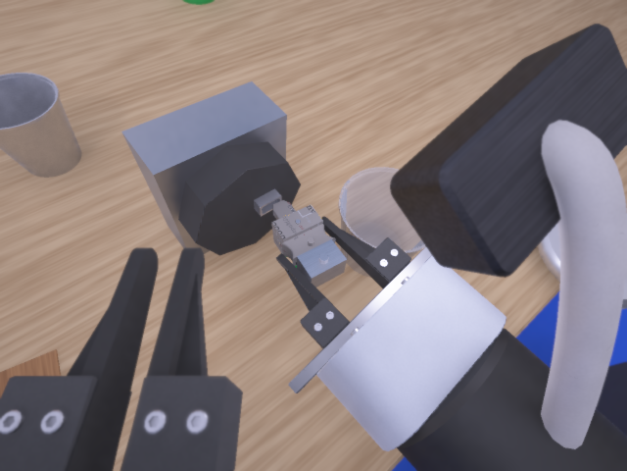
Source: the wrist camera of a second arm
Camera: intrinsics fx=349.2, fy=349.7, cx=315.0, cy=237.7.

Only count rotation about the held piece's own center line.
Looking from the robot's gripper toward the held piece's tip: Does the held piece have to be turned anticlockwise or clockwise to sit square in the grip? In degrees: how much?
11 deg anticlockwise
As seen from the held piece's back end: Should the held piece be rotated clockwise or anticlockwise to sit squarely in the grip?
anticlockwise
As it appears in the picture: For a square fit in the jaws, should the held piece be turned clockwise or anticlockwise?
anticlockwise
